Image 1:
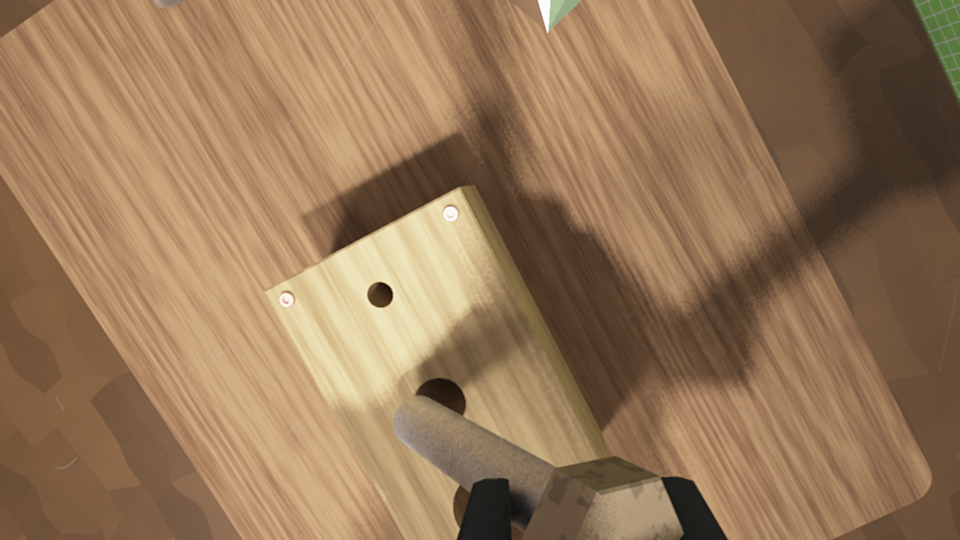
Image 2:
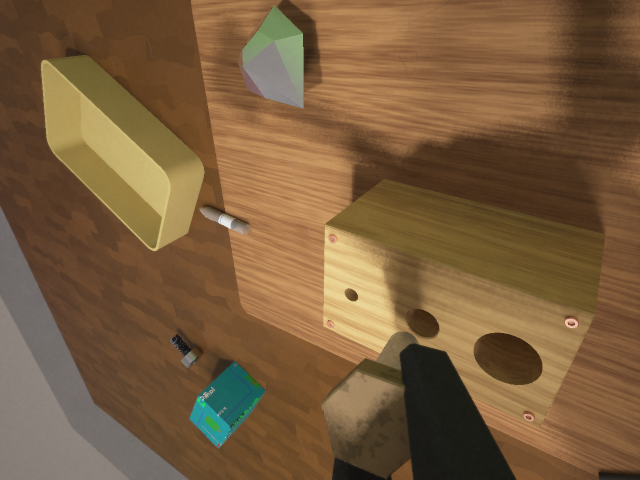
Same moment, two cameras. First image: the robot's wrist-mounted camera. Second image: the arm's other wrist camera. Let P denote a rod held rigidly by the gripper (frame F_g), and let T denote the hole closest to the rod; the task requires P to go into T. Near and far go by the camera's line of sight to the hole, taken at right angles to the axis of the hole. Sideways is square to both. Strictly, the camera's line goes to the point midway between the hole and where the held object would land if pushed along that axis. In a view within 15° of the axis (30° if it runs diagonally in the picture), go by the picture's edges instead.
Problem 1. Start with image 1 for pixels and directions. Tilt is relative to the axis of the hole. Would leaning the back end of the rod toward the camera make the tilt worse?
Yes
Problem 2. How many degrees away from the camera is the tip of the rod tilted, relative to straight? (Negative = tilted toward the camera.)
17°
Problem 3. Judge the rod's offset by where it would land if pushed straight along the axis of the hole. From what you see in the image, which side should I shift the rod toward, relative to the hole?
The right
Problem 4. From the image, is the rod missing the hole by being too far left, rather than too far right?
Yes
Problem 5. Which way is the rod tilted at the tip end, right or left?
Left
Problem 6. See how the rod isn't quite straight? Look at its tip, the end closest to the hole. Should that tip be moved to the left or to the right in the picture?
Right
